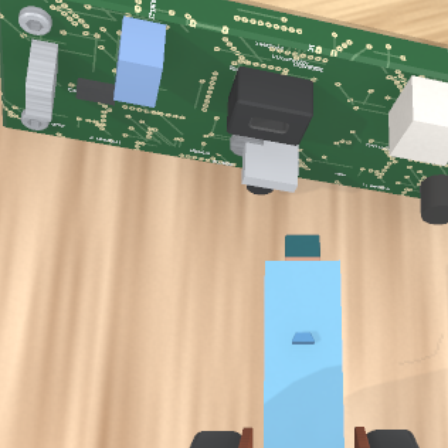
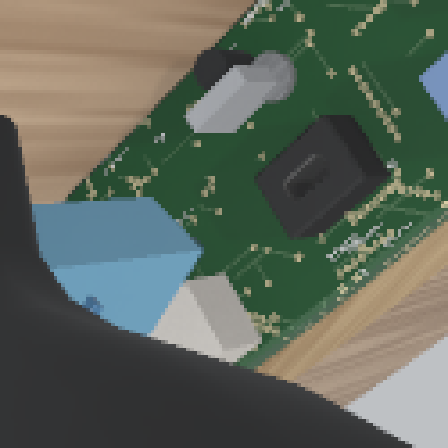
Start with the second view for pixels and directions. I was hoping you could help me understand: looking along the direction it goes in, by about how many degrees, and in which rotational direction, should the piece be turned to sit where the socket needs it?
16° clockwise

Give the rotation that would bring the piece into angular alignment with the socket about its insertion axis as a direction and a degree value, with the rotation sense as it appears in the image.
clockwise 16 deg

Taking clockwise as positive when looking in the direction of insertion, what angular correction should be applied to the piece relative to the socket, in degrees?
16°

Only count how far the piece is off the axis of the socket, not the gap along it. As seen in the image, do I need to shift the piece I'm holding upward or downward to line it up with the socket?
upward

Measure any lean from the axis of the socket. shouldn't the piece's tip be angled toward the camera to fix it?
no
